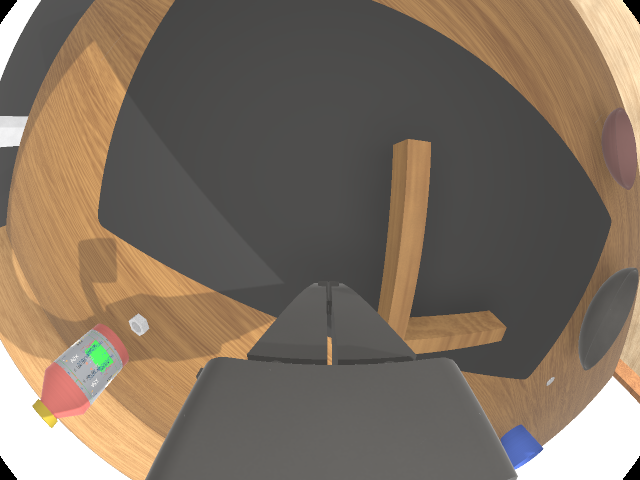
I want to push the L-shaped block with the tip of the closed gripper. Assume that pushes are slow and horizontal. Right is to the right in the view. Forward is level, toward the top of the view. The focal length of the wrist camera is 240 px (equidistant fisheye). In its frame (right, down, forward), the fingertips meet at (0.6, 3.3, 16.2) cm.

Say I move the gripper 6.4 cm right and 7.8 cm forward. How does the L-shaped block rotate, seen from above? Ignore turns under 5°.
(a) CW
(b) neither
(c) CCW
a

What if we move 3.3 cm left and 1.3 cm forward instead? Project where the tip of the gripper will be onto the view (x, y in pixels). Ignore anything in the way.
(278, 269)

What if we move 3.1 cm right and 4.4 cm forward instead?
(378, 224)
